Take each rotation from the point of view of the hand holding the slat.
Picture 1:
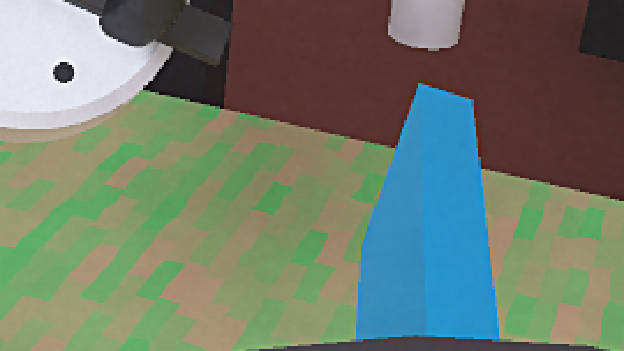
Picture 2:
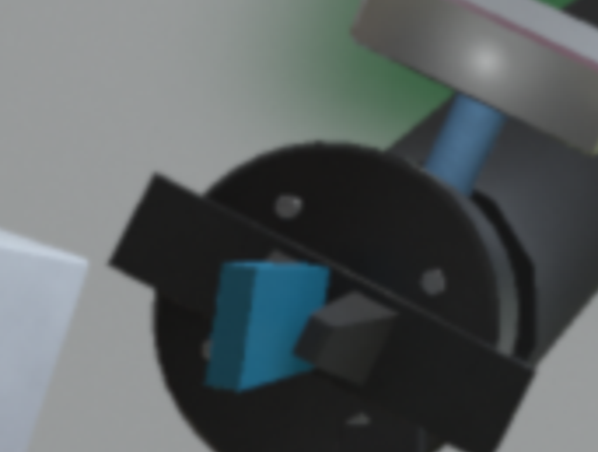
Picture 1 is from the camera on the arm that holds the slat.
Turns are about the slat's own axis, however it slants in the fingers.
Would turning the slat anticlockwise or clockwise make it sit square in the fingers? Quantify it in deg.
Anticlockwise, 19°
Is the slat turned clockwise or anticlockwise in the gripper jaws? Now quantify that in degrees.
Clockwise, 19°
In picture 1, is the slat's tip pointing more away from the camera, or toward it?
Away
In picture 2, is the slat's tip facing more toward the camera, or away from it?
Toward
